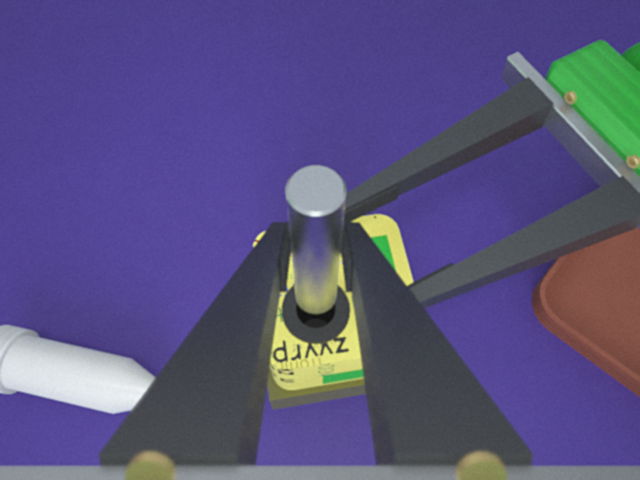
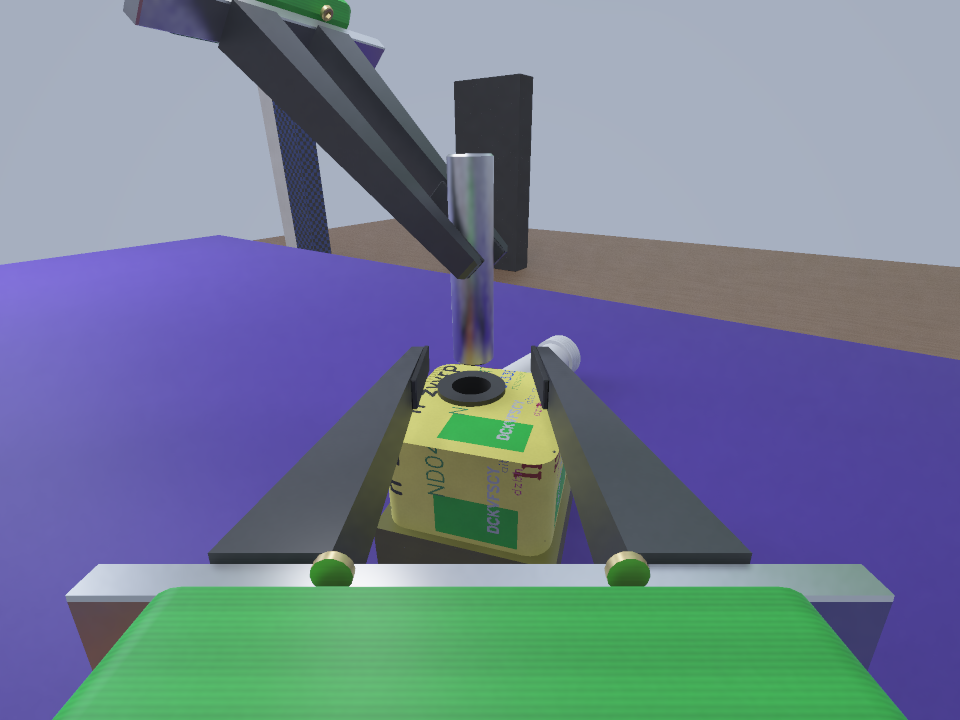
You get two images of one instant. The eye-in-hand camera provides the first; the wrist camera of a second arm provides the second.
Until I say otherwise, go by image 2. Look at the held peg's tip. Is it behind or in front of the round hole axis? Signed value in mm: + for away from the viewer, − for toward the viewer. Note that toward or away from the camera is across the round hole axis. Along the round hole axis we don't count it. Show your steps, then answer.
Image 2: lower end at (473, 358), round hole at (471, 385)
Image 1: lower end at (315, 294), round hole at (315, 308)
Let g be the gap along the axis, d the offset away from image 2's camera, and s the offset to the right in image 2
s ≈ 1.0 mm
In image 2 it looks 10.1 mm out along the axis: 0.89 g + 0.46 d = 10.1
In image 1 it looks 0.0 mm across the axis (right is positive): -0.88 d - 0.47 s = 0.0
Solving: g = 11.6 mm, d = -0.5 mm
=> -0.5
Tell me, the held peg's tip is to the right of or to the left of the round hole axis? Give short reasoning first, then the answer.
Lower end at (473, 358), round hole at (471, 385)
Gap along the axis ≈ 11.7 mm
Pushed straight in, it lands at (473, 385)
Its miss has a component of 2.5 px to the right
Scale that way ≈ 2.58 px/mm
Offset = 2.5 / 2.58 = 1.0 mm
=> Right
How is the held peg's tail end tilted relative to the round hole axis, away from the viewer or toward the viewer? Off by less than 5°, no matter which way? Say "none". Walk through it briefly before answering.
If it were straight, the held peg would be seen about 66° from end-on
It's seen about 66° from end-on
Its tail end leans 66 - 66 = 0°
=> none
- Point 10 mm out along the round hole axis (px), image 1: (315, 299)
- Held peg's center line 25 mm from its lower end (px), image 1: (315, 265)
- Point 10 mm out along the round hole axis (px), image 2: (470, 361)
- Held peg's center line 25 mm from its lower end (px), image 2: (472, 293)
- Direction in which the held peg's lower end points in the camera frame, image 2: [0.01, 0.91, 0.41]
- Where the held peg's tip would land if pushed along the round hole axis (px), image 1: (315, 306)
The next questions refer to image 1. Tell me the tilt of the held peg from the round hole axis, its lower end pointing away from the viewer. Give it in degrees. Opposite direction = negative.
0
